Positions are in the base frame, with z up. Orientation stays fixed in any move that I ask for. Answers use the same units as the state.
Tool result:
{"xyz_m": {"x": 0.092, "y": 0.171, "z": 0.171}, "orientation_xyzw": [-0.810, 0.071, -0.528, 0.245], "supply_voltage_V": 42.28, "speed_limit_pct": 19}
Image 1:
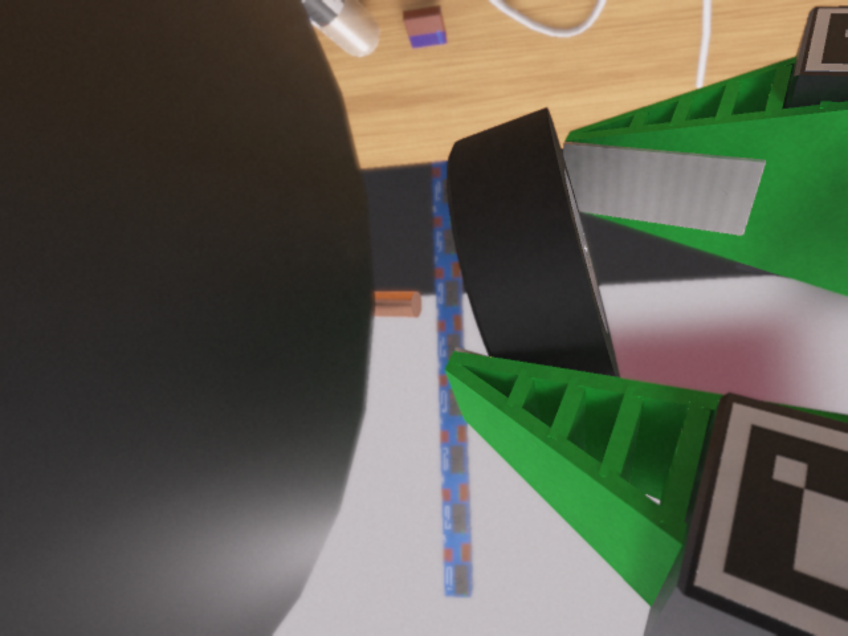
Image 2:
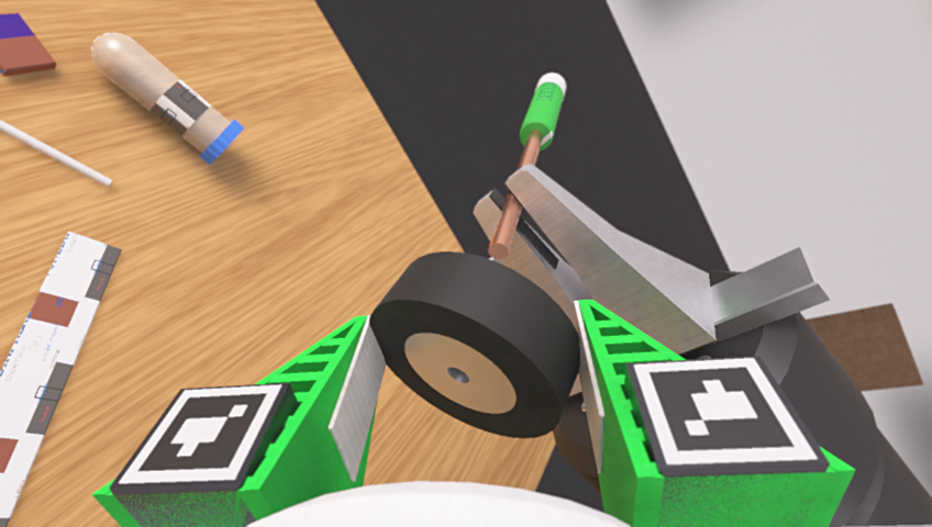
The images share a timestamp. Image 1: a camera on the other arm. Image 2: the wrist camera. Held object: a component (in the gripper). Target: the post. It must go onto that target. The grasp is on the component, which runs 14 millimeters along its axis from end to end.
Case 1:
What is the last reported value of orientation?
[-0.810, 0.071, -0.528, 0.245]

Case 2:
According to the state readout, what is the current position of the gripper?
{"x": 0.092, "y": 0.171, "z": 0.171}
